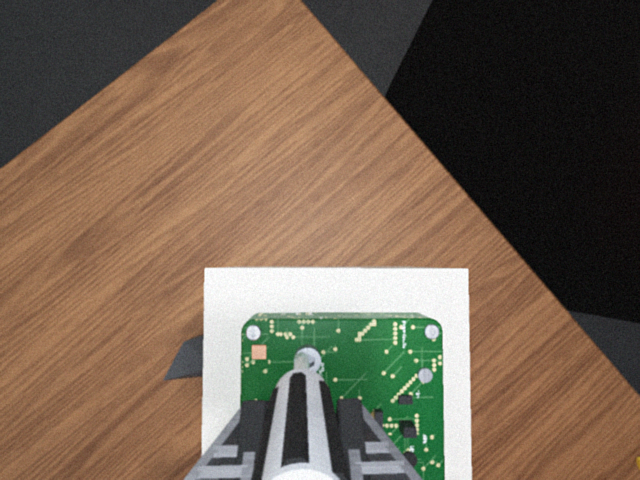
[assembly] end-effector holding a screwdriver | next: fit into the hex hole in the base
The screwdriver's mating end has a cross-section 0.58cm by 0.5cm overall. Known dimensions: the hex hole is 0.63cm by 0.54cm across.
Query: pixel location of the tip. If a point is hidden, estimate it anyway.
(301,358)
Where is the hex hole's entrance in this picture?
(307,361)
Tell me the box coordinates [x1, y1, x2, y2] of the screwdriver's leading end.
[295, 351, 307, 365]
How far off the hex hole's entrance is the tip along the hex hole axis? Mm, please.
Can't tell exactly when looking along the axis: roughly 0 to 10 mm. A side view would help.
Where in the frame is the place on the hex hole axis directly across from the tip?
(307,363)
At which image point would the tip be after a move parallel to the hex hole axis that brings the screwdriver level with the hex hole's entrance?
(301,356)
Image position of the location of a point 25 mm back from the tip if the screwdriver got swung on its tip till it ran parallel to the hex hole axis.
(301,375)
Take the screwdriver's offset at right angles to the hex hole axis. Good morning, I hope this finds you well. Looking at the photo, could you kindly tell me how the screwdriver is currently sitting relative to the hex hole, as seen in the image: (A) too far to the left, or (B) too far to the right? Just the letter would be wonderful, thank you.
A
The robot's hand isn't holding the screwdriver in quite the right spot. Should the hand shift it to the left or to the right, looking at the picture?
It should shift it to the right.
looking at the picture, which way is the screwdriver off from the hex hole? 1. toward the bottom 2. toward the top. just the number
2
